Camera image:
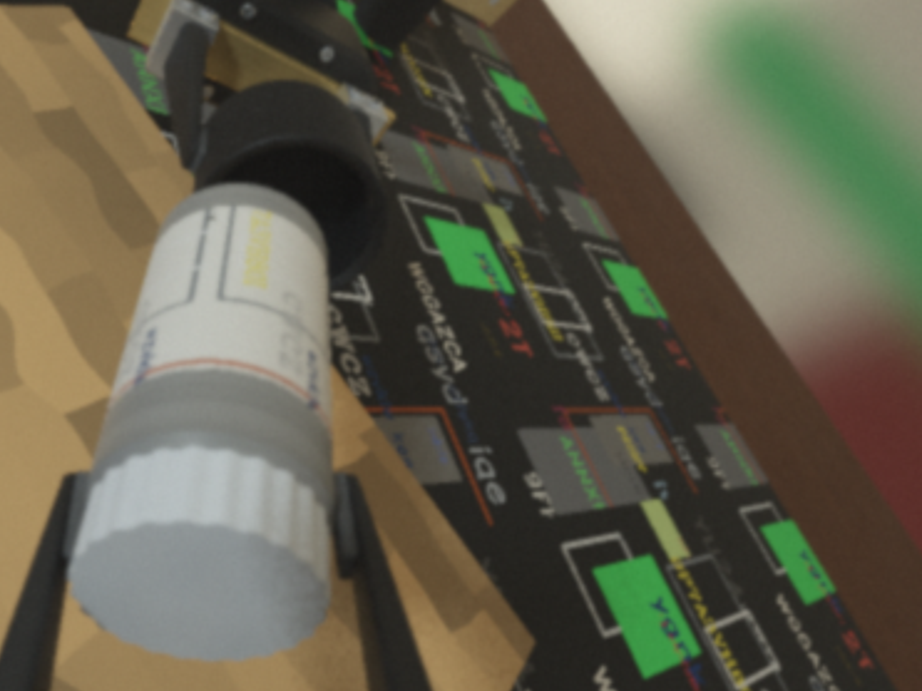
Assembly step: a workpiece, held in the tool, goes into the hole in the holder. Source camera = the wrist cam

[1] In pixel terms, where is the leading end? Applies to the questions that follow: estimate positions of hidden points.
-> (241, 255)
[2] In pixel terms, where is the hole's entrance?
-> (290, 228)
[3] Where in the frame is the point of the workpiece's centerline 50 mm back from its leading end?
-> (221, 415)
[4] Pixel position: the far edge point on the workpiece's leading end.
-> (248, 314)
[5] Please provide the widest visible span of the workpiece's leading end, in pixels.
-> 152 px
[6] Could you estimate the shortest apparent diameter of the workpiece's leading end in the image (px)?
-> 126 px
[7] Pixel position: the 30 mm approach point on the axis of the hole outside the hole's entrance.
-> (300, 296)
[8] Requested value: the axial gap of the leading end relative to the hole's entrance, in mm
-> 28.4 mm
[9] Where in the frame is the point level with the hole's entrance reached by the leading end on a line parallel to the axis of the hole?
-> (238, 193)
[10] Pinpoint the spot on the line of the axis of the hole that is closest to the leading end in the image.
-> (299, 292)
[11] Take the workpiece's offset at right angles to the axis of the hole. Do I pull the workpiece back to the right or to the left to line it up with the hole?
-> right
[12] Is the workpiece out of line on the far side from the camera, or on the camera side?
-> On the camera side, 12.2 mm.
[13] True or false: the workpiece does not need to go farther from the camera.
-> False
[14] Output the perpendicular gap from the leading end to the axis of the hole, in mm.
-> 17.6 mm
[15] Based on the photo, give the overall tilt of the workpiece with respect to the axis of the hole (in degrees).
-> 5.7°
